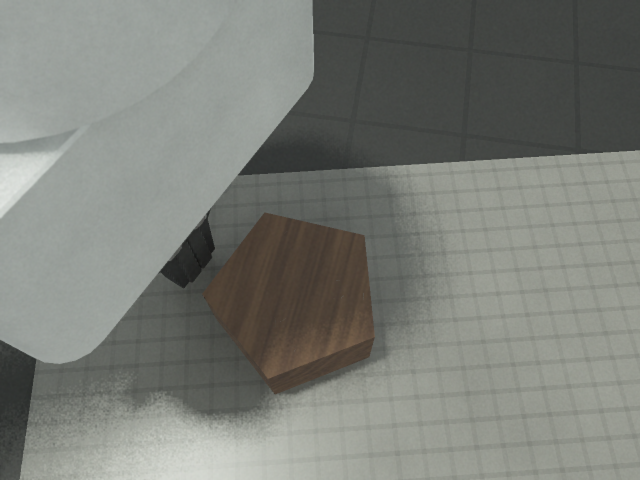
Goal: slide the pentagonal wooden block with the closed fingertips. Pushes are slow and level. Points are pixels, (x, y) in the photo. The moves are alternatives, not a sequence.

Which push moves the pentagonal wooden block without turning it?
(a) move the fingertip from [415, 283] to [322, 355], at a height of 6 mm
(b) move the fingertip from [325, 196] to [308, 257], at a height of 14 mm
(b)
